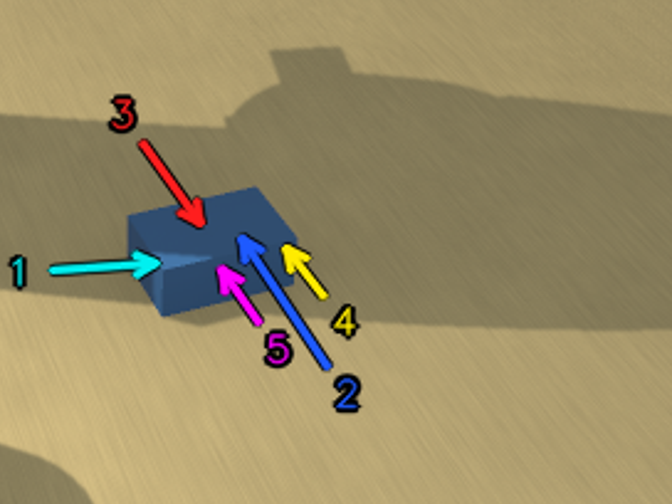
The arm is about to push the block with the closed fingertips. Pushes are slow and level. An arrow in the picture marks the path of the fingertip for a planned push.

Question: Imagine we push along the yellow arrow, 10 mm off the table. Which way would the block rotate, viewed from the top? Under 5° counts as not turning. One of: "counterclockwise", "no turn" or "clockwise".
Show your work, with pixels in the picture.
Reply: The push goes from [323, 296] to [286, 248].
In the picture, it goes mostly up.
The center of mass is at [210, 250]. Projected to the push's height, it's at [210, 245].
The push's line passes right of the center of mass.
Pushing up, right of the center of mass, turns it counterclockwise.
Answer: counterclockwise
